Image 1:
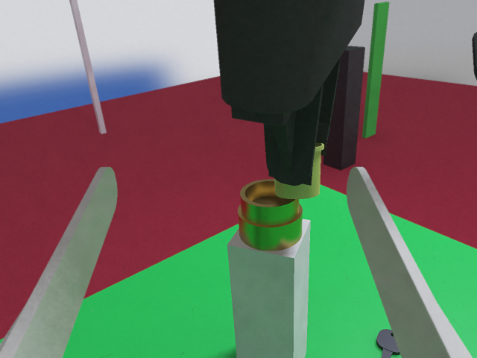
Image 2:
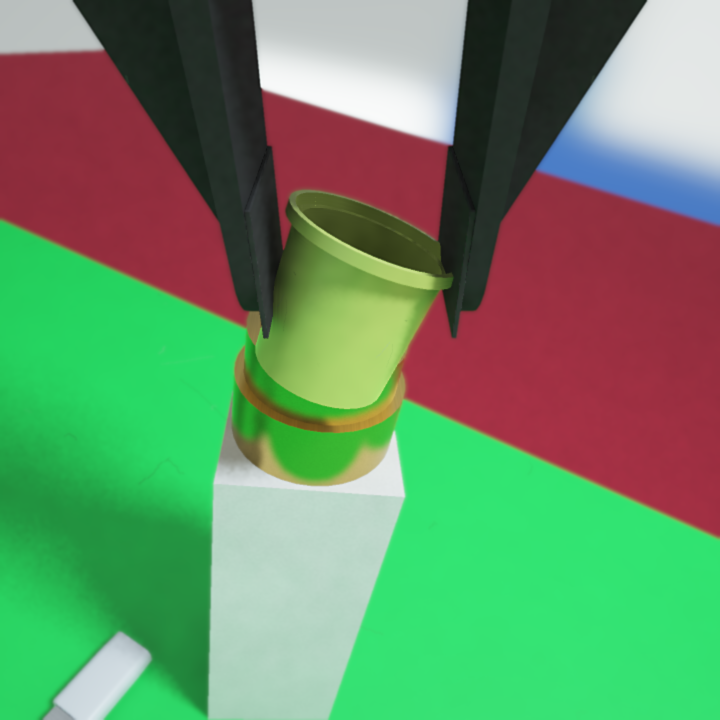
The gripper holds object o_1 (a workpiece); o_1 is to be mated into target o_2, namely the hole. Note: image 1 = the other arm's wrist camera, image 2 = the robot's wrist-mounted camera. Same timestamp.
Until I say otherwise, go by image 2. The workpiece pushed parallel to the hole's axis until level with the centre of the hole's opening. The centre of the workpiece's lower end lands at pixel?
(318, 378)
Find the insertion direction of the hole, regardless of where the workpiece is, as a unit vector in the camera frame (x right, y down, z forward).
[-0.17, 0.79, 0.58]
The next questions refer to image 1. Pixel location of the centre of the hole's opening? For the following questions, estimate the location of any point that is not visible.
(269, 192)
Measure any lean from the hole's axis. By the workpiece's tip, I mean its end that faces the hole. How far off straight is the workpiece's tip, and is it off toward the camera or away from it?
13.4°, toward the camera
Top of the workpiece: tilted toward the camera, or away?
Away
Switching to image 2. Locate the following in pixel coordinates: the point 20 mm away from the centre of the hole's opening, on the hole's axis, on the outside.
(344, 239)
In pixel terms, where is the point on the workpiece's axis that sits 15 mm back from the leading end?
(351, 293)
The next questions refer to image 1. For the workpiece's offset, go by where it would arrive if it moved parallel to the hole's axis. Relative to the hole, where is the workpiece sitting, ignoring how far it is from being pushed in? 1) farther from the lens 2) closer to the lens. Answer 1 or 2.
2
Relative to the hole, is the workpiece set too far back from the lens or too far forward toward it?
Too far forward toward the lens, 7 mm.
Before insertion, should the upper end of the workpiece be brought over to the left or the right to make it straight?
right
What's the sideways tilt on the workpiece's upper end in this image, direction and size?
Left, 1.6°
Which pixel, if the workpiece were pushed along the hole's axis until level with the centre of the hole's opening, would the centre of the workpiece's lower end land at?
(297, 197)
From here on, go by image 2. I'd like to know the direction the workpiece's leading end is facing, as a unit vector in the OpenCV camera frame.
[-0.38, 0.80, 0.46]
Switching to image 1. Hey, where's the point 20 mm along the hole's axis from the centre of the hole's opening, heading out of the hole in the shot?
(268, 160)
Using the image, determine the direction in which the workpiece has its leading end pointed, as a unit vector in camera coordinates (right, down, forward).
[0.06, 0.97, 0.22]
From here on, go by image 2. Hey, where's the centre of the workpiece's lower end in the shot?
(320, 365)
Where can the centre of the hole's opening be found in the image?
(329, 328)
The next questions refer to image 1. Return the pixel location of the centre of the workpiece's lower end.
(297, 193)
